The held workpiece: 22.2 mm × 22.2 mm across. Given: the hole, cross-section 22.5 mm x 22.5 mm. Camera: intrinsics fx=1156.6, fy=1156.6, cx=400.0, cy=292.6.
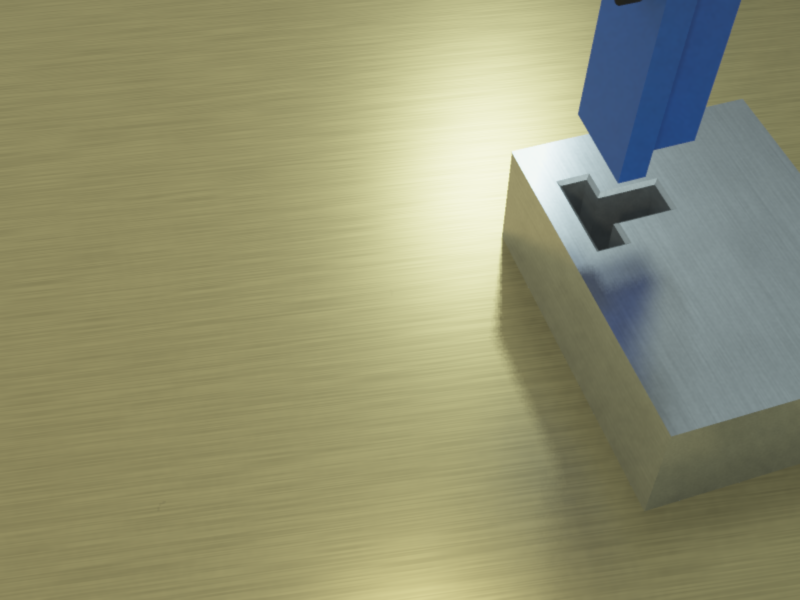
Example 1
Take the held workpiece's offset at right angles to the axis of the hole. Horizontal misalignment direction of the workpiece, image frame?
right
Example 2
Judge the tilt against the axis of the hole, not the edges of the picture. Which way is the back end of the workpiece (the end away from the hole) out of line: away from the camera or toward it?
Toward it
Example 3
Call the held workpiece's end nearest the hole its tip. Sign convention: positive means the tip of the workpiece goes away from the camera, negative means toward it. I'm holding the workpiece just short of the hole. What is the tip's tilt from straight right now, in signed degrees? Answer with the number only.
3
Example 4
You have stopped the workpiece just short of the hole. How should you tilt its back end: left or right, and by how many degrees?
Left, 2°
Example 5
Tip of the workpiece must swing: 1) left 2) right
2
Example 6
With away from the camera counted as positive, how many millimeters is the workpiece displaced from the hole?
-2 mm
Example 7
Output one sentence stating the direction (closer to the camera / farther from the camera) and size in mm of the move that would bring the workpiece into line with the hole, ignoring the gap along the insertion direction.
Move it 2 mm farther from the camera.
